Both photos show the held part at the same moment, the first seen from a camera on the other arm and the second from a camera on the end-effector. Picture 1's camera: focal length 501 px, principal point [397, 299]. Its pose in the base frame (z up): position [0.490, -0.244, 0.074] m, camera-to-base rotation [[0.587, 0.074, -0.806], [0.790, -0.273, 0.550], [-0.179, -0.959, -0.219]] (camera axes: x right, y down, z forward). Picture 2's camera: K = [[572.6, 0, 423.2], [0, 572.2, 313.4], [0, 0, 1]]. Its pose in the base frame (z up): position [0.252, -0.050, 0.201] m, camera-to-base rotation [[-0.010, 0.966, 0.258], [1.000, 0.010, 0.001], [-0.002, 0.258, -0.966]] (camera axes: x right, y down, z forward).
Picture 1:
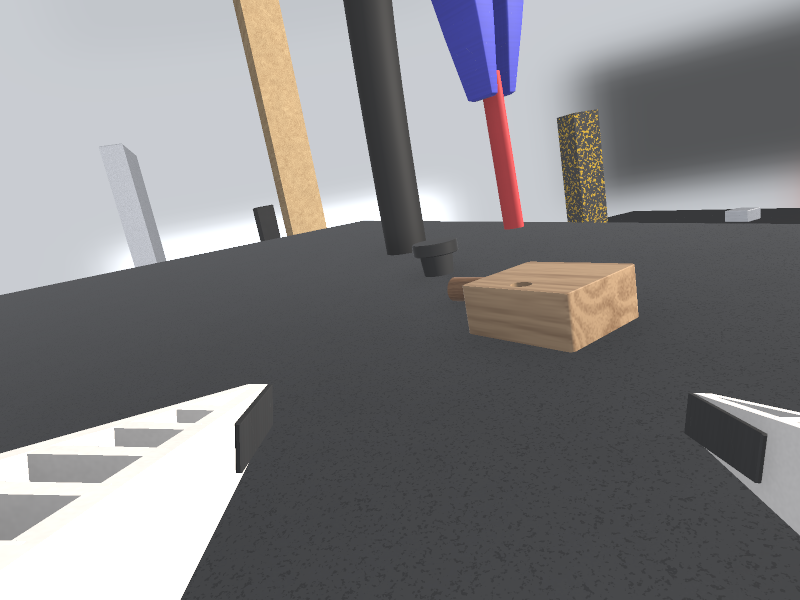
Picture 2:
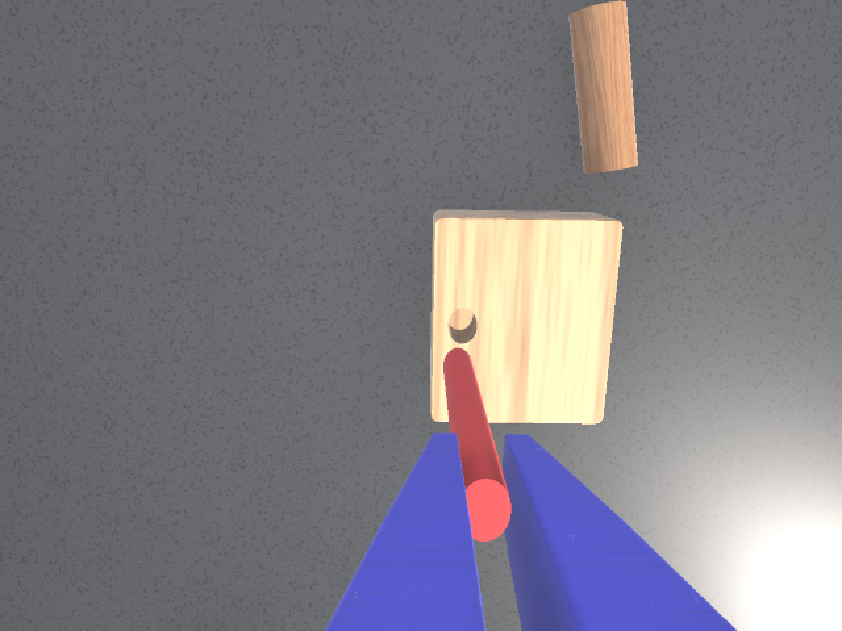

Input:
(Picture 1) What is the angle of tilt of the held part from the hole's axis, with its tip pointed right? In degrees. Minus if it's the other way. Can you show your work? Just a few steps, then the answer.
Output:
Tip at [514, 227]
50 mm back along its center line: [498, 130]
If it were straight, that would be at [501, 129]
The difference has a component of 3.2 px left
At about 2.04 px/mm, that's 3.2 / 2.04 = 1.6 mm
Its back end leans asin(1.6 / 50) = 2° that way, so its tip points right
=> 2
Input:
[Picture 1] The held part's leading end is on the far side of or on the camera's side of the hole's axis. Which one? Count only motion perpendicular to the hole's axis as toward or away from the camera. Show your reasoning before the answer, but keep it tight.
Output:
Picture 1: tip at [514, 227], hole at [521, 284]
Picture 2: tip at [457, 366], hole at [462, 325]
Let g be the gap along the axis, d the offset away from picture 1's camera, and s the offset to the right in picture 1
s ≈ 0.2 mm
In picture 1 it looks 30.1 mm out along the axis: 0.97 g + 0.23 d = 30.1
In picture 2 it looks -4.1 mm across the axis (right is positive): 0.89 d + 0.46 s = -4.1
Solving: g = 32.1 mm, d = -4.7 mm
=> Camera's side
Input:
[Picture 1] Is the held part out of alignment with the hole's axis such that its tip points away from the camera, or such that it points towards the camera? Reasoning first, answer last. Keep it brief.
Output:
If it were straight, the held part would be seen about 83° from end-on
It's seen about 85° from end-on
Its back end leans 85 - 83 = 2° away from the camera, so its tip points towards the camera
=> Towards
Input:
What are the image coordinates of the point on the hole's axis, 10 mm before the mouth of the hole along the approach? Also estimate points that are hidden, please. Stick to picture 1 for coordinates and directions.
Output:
[518, 266]
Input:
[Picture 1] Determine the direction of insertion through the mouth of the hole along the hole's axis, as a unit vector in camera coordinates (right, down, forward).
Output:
[0.18, 0.96, 0.22]
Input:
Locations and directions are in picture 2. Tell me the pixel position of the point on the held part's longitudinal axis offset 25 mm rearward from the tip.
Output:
[463, 396]
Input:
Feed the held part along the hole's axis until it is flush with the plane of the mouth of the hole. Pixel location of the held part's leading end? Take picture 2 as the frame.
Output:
[452, 334]
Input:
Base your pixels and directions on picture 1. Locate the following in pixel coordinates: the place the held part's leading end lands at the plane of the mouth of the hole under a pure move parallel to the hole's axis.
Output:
[521, 286]
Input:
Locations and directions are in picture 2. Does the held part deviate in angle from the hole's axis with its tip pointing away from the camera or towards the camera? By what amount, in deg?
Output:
2 degrees away
